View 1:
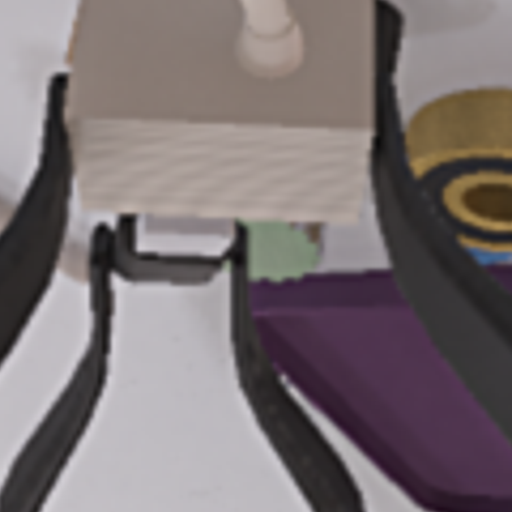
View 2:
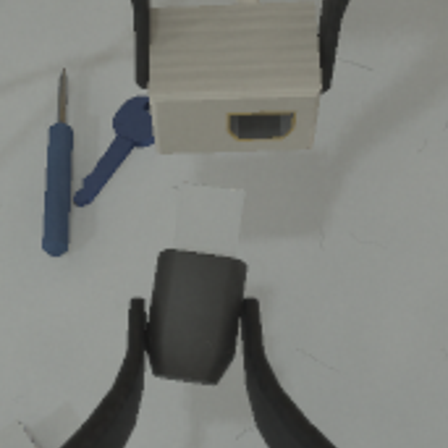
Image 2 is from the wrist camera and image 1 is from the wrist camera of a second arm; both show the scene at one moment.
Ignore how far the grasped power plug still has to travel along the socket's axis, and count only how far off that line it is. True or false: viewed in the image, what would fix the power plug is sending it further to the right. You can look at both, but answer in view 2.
True

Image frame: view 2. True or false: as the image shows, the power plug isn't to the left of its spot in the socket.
False

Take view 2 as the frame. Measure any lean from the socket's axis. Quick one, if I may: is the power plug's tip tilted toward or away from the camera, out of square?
Toward

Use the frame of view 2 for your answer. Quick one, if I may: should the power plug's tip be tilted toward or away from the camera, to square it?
Away

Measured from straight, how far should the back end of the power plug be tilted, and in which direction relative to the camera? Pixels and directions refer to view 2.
15.0°, toward the camera

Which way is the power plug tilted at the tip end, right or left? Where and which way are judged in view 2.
Right

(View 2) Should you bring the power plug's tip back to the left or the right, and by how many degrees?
The left, 9.8°

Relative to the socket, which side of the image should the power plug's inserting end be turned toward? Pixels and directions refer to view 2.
Left
